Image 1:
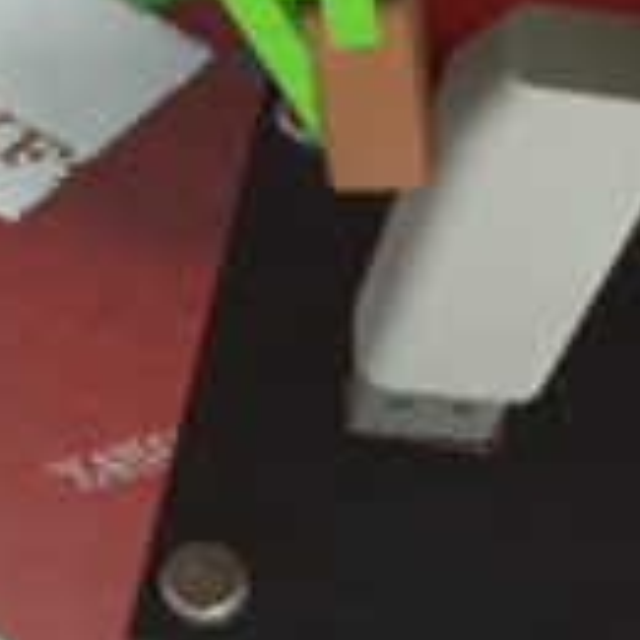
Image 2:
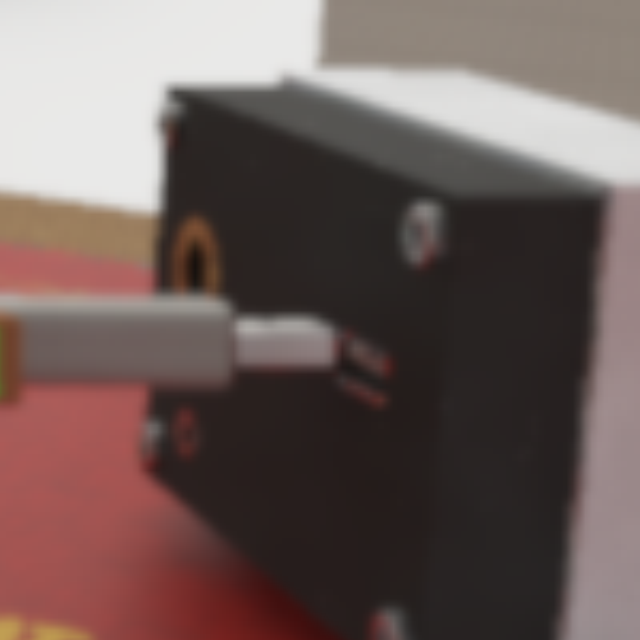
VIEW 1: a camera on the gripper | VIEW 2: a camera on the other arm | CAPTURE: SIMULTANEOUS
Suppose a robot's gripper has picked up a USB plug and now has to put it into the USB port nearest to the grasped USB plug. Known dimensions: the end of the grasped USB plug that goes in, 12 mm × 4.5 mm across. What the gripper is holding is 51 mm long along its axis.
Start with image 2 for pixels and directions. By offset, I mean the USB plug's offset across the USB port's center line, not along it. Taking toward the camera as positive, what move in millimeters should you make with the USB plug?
-1.3 mm

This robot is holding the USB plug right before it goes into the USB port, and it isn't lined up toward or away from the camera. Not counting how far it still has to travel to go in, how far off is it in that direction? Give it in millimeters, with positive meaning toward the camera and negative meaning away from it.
+1.3 mm

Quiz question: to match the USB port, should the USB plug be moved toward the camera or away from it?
Away from it

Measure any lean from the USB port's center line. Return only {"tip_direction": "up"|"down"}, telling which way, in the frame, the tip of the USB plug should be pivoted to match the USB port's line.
{"tip_direction": "up"}

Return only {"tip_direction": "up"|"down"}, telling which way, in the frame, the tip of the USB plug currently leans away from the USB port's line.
{"tip_direction": "down"}

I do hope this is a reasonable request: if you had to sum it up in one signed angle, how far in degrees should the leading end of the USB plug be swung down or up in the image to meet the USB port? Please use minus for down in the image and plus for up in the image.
+2.9°

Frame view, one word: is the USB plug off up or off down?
up

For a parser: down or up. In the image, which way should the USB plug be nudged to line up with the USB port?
down

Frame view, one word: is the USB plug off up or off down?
up

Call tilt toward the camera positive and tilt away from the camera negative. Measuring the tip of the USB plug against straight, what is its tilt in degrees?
+9.6°
